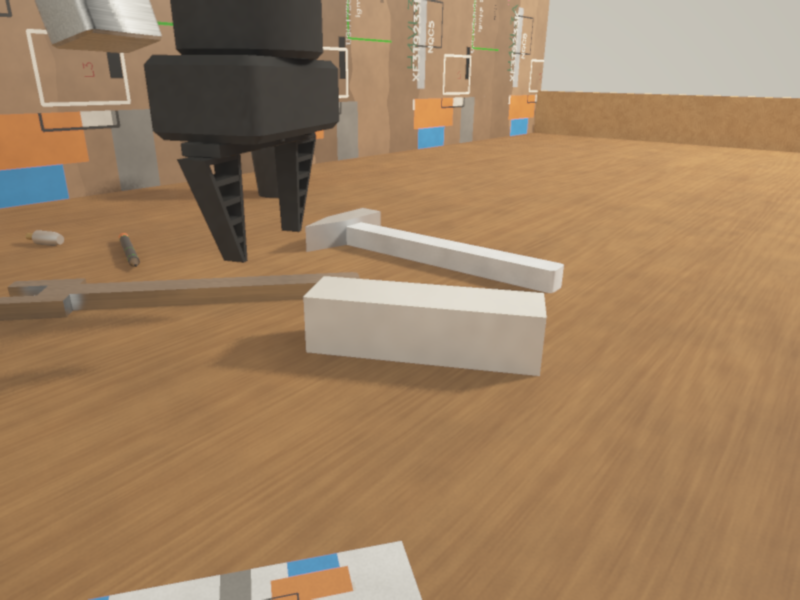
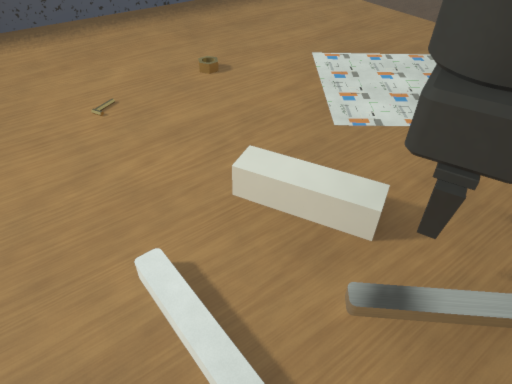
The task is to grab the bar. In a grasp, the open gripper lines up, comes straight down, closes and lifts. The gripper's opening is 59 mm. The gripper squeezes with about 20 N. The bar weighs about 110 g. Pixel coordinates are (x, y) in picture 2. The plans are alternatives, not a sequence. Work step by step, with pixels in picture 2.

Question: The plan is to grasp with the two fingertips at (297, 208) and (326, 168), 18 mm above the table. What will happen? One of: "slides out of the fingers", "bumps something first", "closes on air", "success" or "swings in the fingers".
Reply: Way in: clear.
The fingers overlap it by 13 mm from their tips.
Width at the pads: 33 mm
Once gripped, the pads press on it about 5° from head-on.
Weight: about 110 g
Center of mass: (306, 190), 4 mm horizontally from the middle of where it's gripped
The pads can hold that.
Answer: success

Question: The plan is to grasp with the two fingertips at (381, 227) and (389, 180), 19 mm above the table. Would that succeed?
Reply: Way in: clear.
The fingers overlap it by 13 mm from their tips.
Width at the pads: 32 mm
Once gripped, the pads press on it head-on.
Weight: about 110 g
Center of mass: (306, 190), 59 mm horizontally from the middle of where it's gripped
The pads can hold that.
Answer: Yes

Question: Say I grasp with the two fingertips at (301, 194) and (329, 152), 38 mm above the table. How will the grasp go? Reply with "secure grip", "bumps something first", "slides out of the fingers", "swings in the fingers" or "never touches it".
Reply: Way in: clear.
Between the pads: nothing. They close 6 mm short of it.
Answer: never touches it

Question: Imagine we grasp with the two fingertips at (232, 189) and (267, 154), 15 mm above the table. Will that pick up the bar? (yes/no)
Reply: Way in: clear.
The fingers overlap it by 16 mm from their tips.
Width at the pads: 33 mm
Once gripped, the pads press on it head-on.
Weight: about 110 g
Center of mass: (306, 190), 52 mm horizontally from the middle of where it's gripped
The pads can hold that.
Answer: yes

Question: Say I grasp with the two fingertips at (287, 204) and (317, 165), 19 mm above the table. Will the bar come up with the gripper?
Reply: Way in: clear.
The fingers overlap it by 12 mm from their tips.
Width at the pads: 33 mm
Once gripped, the pads press on it head-on.
Weight: about 110 g
Center of mass: (306, 190), 5 mm horizontally from the middle of where it's gripped
The pads can hold that.
Answer: Yes

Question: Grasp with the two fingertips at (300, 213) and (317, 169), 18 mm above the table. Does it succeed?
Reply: Way in: clear.
The fingers overlap it by 13 mm from their tips.
Width at the pads: 33 mm
Once gripped, the pads press on it about 5° from head-on.
Weight: about 110 g
Center of mass: (306, 190), 3 mm horizontally from the middle of where it's gripped
The pads can hold that.
Answer: Yes
